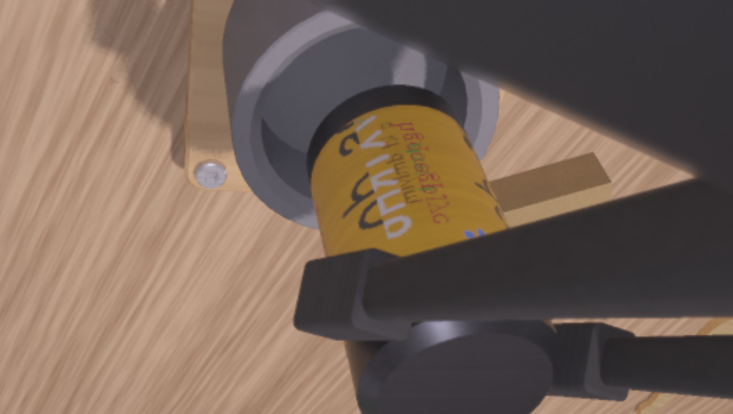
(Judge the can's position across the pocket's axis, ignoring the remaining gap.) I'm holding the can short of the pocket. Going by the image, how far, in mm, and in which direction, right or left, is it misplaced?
1.7 mm, right
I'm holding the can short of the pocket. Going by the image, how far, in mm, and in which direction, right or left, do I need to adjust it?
1.7 mm, left
